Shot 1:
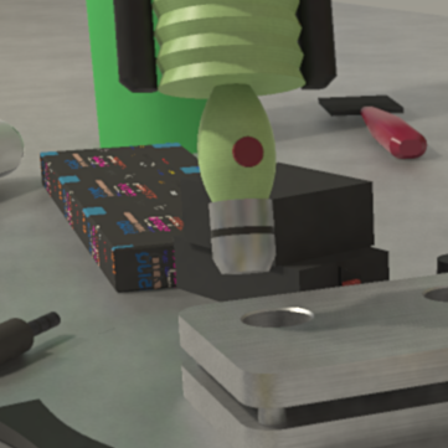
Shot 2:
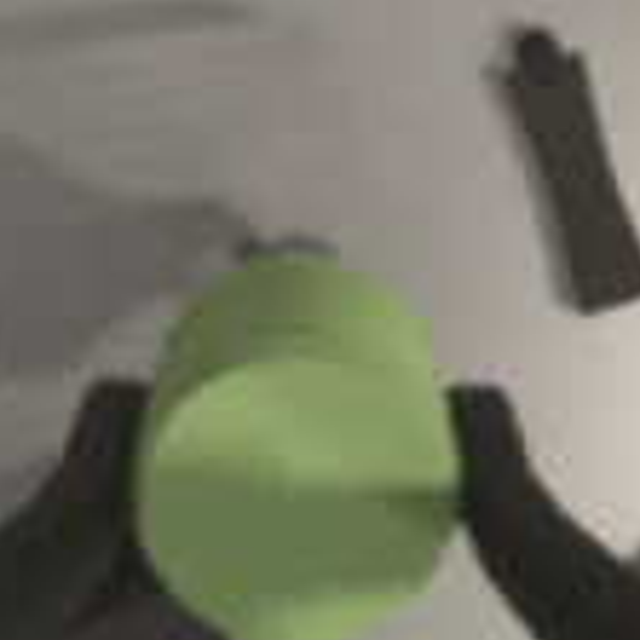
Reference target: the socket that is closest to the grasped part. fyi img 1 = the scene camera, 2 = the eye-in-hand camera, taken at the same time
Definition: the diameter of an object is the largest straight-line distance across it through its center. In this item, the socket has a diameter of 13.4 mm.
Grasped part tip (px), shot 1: (245, 272)
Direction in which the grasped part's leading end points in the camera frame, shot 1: [0.08, 1.00, -0.02]
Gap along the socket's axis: 10 mm
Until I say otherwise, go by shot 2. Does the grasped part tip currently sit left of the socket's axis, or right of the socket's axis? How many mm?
Right, 6 mm
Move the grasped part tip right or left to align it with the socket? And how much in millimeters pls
Left, 6 mm
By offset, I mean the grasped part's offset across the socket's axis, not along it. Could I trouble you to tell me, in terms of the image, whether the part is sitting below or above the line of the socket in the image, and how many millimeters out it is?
Above, 3 mm
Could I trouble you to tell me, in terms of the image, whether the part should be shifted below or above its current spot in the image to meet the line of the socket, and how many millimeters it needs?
Below, 3 mm
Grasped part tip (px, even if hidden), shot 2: (297, 271)
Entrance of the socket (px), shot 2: (244, 296)
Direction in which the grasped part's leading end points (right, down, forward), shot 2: [0.03, -0.18, 0.98]
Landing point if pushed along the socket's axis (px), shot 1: (248, 325)
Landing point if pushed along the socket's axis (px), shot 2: (294, 269)
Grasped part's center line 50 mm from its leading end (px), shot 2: (295, 458)
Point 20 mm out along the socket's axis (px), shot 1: (272, 216)
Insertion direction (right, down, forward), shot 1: [0.00, 0.96, 0.26]
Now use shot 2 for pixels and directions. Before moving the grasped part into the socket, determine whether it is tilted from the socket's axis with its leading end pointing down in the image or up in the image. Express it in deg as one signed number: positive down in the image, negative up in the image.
-16.9
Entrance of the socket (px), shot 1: (277, 317)
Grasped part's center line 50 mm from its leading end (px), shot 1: (226, 10)
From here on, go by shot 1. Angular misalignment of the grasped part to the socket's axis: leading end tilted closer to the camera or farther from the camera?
Closer
